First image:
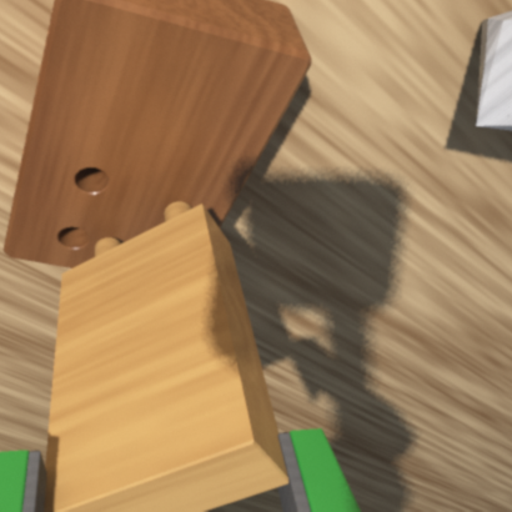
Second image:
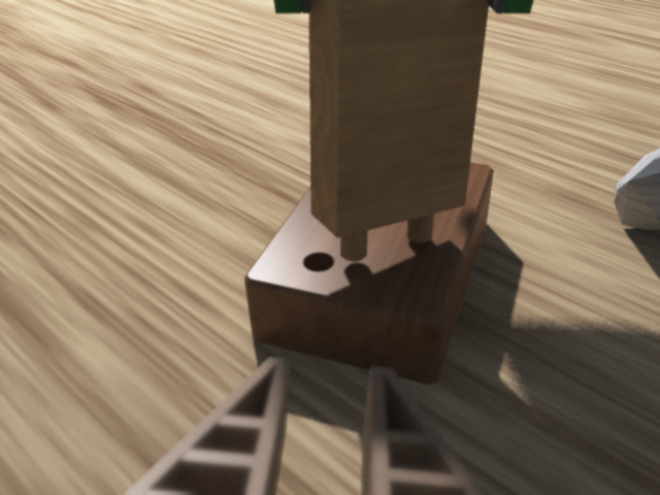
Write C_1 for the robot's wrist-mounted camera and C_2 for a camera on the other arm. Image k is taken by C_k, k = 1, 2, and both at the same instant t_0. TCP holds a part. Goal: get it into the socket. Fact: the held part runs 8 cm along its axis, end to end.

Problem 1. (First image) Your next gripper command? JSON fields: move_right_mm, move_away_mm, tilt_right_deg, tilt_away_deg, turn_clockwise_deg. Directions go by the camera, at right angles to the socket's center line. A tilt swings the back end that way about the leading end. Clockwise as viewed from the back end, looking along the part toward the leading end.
{"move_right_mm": -17.8, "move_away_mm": -5.1, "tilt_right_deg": -1, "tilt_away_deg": 7, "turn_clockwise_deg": -42}

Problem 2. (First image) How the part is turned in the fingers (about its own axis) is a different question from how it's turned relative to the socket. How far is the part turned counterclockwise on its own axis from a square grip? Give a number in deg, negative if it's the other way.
28

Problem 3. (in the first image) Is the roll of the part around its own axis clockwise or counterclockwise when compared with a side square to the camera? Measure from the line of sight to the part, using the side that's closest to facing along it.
Counterclockwise
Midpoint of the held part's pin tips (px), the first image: (142, 229)
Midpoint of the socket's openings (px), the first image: (81, 210)
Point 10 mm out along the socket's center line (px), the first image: (80, 236)
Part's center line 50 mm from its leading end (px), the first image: (153, 369)
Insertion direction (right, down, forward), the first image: [-0.01, -0.69, 0.72]
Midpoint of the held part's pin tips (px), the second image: (387, 246)
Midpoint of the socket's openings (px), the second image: (331, 239)
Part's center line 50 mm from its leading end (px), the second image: (395, 87)
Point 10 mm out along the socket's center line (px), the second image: (331, 214)
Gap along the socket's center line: 0.21 cm
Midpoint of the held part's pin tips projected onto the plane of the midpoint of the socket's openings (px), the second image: (386, 251)
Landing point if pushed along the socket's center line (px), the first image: (142, 224)

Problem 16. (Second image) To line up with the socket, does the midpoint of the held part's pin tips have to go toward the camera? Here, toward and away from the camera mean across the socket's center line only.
No

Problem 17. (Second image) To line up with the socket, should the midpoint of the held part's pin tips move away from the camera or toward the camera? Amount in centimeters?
Away, 0.64 cm
